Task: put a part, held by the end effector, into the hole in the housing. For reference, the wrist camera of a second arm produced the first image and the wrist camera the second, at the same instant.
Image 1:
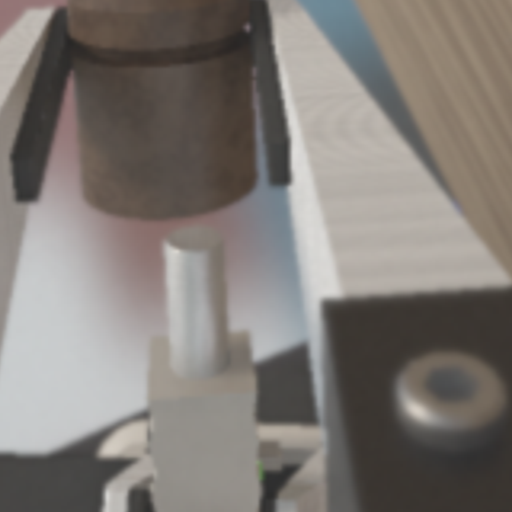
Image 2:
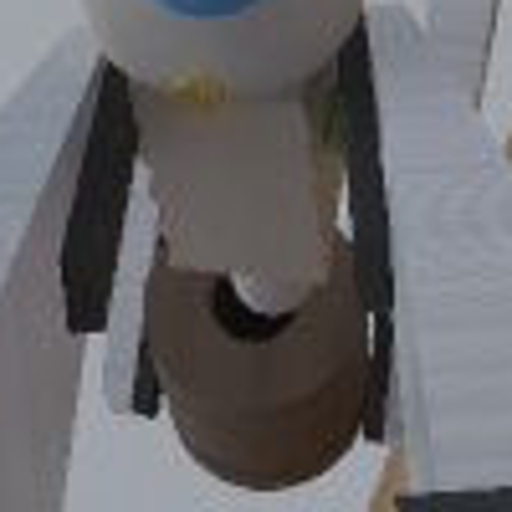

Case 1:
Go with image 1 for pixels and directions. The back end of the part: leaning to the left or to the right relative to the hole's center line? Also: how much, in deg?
0.5° left

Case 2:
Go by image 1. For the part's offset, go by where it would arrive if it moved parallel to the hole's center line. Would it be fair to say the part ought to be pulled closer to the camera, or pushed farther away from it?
pulled

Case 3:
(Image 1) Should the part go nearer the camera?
Yes
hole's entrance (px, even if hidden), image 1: [170, 182]
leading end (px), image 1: [194, 238]
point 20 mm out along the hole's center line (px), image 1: [180, 348]
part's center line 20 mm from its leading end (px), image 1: [202, 400]
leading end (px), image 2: [274, 277]
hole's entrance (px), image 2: [254, 298]
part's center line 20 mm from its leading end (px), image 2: [256, 169]
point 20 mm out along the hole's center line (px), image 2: [238, 197]
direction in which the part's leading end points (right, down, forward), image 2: [0.03, 0.60, 0.80]
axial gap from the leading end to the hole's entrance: 7.3 mm
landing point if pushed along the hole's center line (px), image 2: [279, 311]
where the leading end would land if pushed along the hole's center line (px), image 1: [190, 177]

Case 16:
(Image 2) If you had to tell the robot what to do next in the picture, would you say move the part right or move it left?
I'd say move it left.

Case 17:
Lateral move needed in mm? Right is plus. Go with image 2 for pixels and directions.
-1.9 mm
